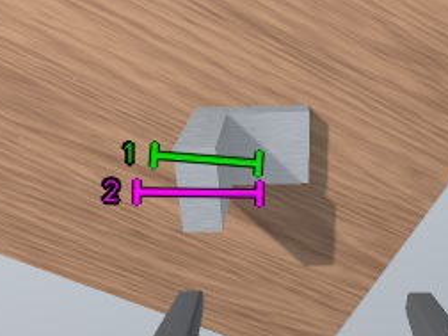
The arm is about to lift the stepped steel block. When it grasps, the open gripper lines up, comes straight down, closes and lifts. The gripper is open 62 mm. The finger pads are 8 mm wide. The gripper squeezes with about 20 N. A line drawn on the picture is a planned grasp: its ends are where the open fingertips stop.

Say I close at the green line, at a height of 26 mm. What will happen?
It's held firmly, and lifts cleanly.
